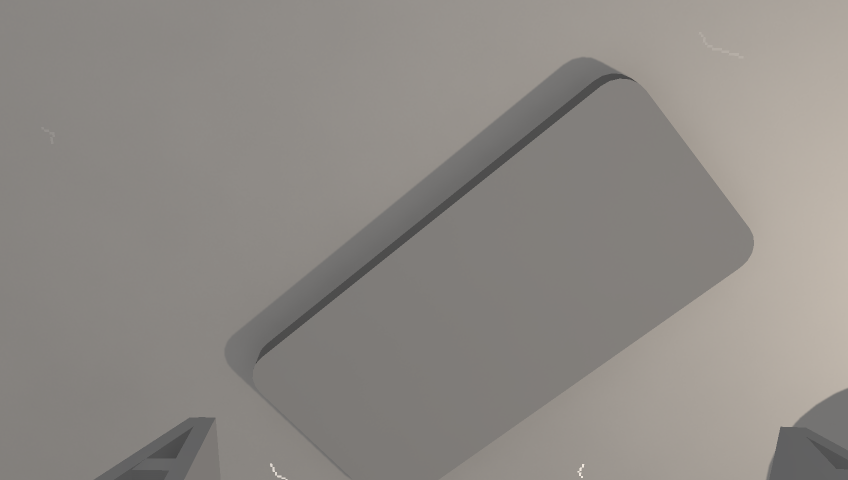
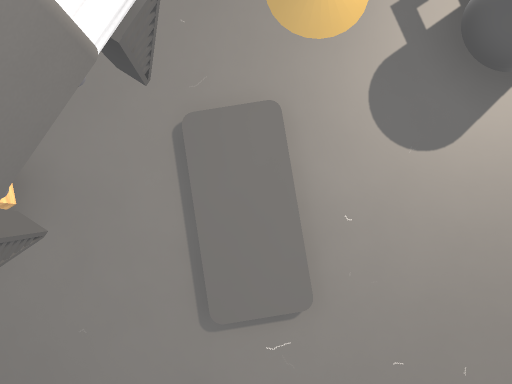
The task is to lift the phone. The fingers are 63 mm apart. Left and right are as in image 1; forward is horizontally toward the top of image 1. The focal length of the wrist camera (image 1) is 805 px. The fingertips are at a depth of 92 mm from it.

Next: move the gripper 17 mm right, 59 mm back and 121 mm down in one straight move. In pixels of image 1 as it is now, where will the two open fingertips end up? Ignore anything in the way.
[400, 374] and [623, 378]

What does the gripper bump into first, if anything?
Nothing

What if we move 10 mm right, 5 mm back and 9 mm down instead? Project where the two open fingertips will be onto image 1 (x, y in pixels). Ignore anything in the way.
[320, 454] and [813, 462]

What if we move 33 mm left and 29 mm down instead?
[42, 346] and [470, 353]

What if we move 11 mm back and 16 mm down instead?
[253, 459] and [710, 466]

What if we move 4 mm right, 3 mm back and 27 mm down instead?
[293, 368] and [721, 375]
